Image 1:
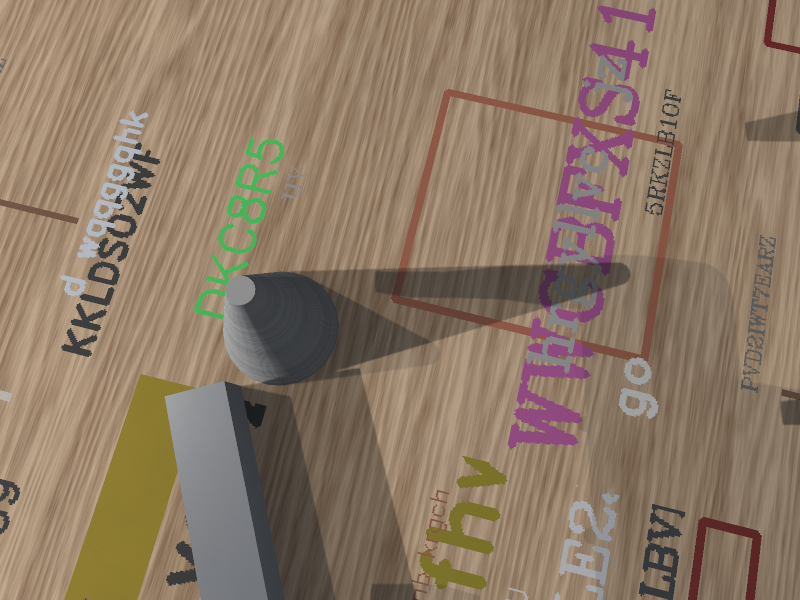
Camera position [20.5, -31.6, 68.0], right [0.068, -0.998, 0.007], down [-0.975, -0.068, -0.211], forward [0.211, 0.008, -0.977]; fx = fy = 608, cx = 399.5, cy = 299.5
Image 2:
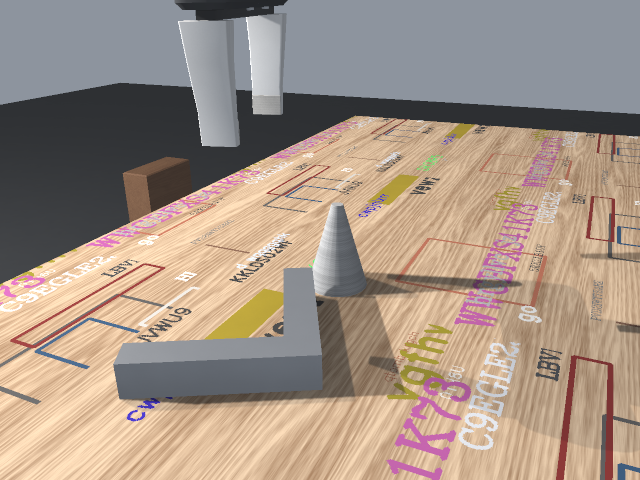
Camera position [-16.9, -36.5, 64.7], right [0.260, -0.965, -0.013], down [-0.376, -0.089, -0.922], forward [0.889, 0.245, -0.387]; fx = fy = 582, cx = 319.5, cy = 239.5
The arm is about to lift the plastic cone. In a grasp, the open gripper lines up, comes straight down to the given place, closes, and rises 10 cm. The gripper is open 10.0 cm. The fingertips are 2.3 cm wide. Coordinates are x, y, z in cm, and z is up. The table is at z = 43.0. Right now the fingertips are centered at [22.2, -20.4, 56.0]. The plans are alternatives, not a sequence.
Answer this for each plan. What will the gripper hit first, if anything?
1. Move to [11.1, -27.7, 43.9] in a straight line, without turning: The L-shaped steel block
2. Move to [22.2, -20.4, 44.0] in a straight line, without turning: Nothing
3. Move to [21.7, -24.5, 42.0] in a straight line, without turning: The L-shaped steel block
